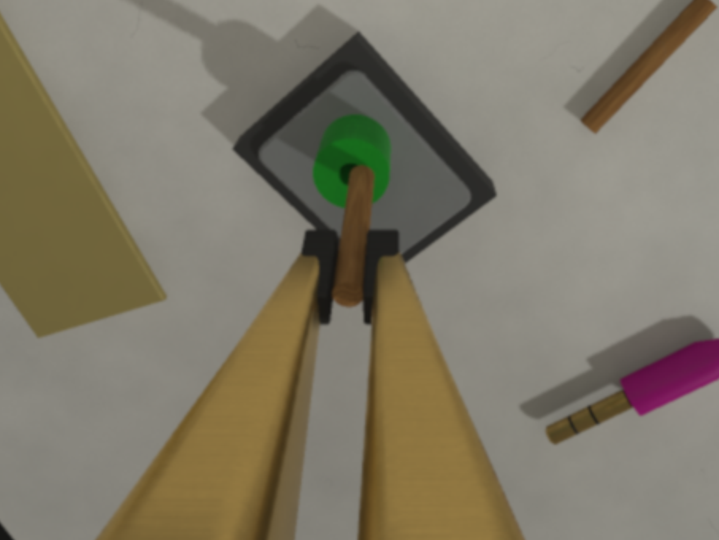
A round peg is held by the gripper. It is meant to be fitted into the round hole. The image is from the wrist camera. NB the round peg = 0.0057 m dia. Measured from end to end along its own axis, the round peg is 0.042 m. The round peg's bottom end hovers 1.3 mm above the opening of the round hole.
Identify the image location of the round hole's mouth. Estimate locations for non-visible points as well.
[351, 174]

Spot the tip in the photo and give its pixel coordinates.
[362, 176]

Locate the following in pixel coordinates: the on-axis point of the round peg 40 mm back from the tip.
[349, 286]

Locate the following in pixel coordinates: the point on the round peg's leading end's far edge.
[360, 186]

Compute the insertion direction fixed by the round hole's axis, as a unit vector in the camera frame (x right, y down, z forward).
[0.00, -0.41, 0.91]

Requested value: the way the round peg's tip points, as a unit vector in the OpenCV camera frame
[0.01, -0.49, 0.87]

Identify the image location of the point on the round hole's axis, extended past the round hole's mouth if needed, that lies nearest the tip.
[350, 177]

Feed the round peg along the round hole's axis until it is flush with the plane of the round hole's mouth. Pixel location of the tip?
[362, 173]

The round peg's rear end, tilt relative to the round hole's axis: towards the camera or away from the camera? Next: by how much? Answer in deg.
away, 5.0°

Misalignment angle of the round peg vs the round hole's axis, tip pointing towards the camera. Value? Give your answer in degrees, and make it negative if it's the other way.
5.0

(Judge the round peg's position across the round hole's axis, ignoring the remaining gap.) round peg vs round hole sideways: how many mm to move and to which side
3 mm, left

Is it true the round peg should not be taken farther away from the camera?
No

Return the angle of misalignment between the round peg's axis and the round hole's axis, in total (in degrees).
5.0°
